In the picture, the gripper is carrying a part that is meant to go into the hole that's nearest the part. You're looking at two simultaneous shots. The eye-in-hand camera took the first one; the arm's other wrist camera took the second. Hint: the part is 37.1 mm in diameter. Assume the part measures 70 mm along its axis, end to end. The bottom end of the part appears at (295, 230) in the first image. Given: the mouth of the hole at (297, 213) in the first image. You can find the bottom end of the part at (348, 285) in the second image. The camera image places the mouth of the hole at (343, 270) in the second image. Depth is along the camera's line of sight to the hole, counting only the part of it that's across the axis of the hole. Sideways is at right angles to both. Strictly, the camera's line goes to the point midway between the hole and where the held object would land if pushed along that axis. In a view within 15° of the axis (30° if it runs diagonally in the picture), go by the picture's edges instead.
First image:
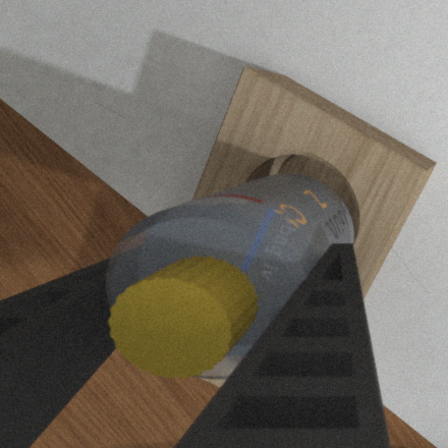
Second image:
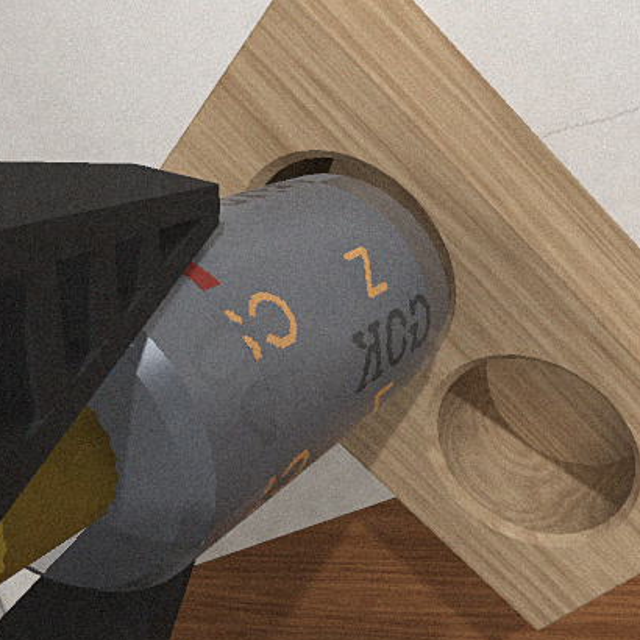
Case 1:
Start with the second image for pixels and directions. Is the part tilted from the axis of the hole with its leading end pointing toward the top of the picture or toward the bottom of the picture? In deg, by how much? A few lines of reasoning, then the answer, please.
Leading end at (348, 285)
50 mm back along its center line: (99, 414)
If it were straight, that would be at (101, 464)
The difference has a component of 42.3 px toward the top of the picture
At about 9.49 px/mm, that's 42.3 / 9.49 = 4.5 mm
Its back end leans asin(4.5 / 50) = 5° that way, so its leading end points toward the bottom of the picture
So: Down, 5°
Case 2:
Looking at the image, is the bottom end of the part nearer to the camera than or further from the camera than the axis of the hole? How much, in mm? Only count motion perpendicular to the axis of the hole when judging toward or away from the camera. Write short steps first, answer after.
The second image: leading end at (348, 285), hole at (343, 270)
The first image: leading end at (295, 230), hole at (297, 213)
Let g be the gap along the axis, d the offset away from the second image's camera, and s the offset downward in the second image
s ≈ 2.5 mm
In the second image it looks 0.9 mm out along the axis: 0.66 g + 0.75 d - 0.01 s = 0.9
In the first image it looks 4.6 mm across the axis (down is positive): -0.89 d + 0.45 s = 4.6
Solving: g = 5.8 mm, d = -3.9 mm
So: Nearer, 3.9 mm
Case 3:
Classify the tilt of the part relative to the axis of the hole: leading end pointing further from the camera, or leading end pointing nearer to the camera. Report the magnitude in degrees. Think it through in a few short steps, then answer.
Leading end at (348, 285)
50 mm back along its center line: (99, 414)
If it were straight, that would be at (101, 464)
The difference has a component of 28.7 px nearer to the camera
At about 5.58 px/mm, that's 28.7 / 5.58 = 5.1 mm
Its back end leans asin(5.1 / 50) = 6° that way, so its leading end points further from the camera
So: Further, 6°
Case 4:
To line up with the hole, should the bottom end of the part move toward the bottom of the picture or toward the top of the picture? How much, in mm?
Up, 2.5 mm
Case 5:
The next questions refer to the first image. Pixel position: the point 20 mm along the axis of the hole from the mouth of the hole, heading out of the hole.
(267, 227)
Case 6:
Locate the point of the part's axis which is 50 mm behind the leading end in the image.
(225, 286)
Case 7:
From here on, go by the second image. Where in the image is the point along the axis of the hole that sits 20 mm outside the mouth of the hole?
(269, 321)
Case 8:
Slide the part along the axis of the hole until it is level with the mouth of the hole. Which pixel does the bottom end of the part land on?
(367, 271)
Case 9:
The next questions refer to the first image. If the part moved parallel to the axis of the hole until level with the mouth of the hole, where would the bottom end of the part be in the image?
(303, 226)
